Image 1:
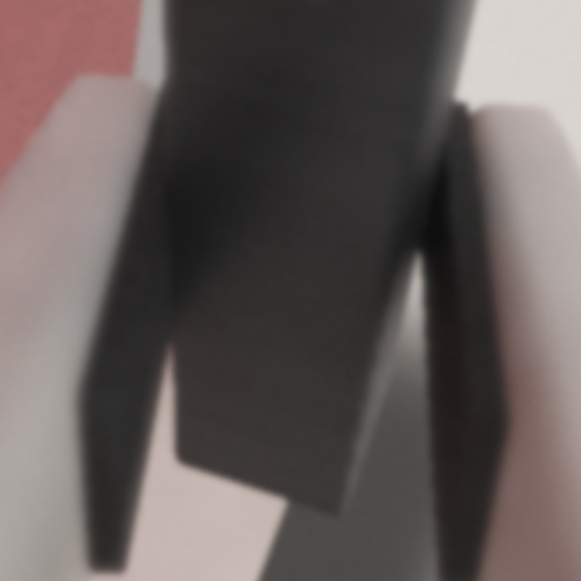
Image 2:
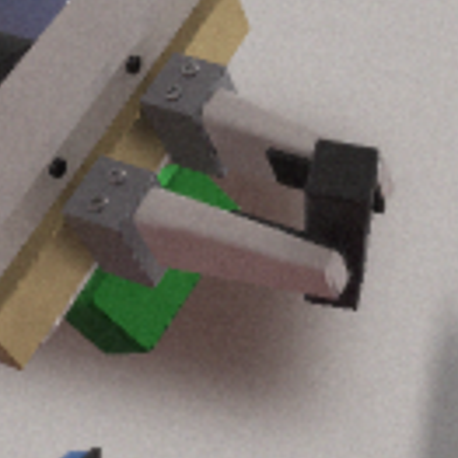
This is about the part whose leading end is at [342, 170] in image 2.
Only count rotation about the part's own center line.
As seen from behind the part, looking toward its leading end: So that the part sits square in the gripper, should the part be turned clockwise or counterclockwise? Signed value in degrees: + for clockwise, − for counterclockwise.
-16

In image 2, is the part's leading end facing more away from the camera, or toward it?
Toward

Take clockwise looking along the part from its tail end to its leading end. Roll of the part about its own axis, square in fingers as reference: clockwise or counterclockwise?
Clockwise

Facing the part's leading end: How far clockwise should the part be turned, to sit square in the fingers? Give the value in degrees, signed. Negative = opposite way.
16
